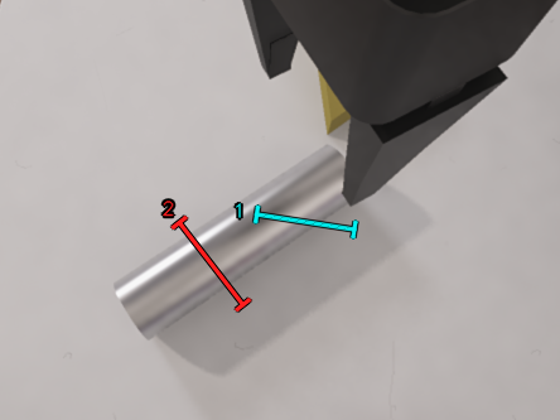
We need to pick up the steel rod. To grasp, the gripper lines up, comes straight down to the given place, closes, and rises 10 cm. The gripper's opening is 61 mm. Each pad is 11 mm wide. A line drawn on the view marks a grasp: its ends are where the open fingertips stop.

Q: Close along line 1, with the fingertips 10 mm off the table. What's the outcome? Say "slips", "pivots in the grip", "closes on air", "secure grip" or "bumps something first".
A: bumps something first
